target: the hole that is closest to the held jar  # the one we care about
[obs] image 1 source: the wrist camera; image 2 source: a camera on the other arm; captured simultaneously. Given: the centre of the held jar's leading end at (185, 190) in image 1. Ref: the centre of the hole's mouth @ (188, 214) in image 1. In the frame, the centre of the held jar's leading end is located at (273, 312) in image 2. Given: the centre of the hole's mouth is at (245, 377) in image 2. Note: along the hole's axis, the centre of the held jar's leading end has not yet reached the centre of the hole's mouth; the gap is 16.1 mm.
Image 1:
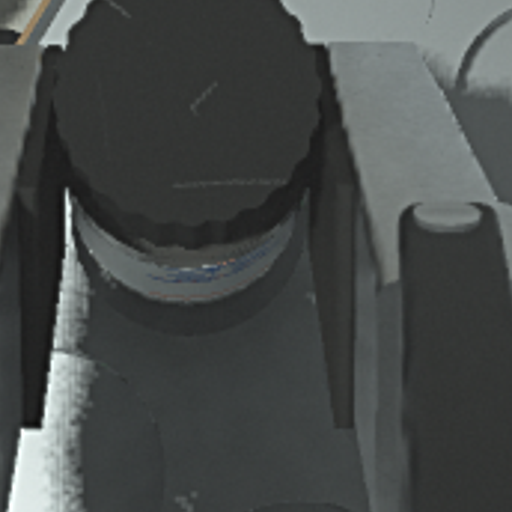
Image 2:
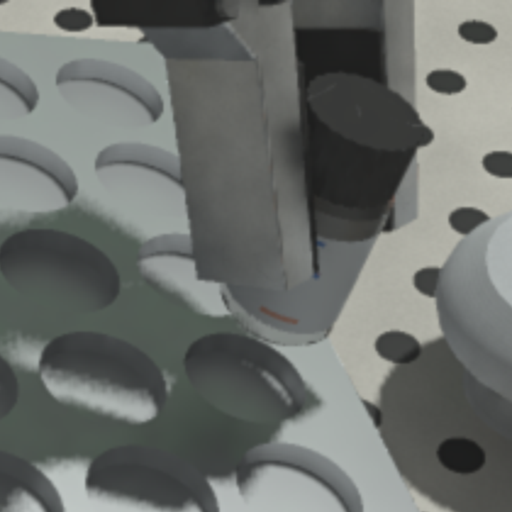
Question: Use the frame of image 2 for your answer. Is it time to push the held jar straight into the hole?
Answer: Yes. It's lined up and straight, so push it straight in.
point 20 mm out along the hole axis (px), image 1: (188, 178)
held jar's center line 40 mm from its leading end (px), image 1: (186, 102)
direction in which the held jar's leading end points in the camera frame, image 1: [0.00, 0.37, 0.93]
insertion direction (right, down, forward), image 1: [0.01, 0.37, 0.93]
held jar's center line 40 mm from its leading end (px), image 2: (355, 133)
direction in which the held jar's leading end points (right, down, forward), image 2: [-0.27, 0.61, 0.74]
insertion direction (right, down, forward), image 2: [-0.28, 0.61, 0.74]
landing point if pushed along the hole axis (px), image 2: (244, 375)
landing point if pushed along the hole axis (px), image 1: (185, 218)
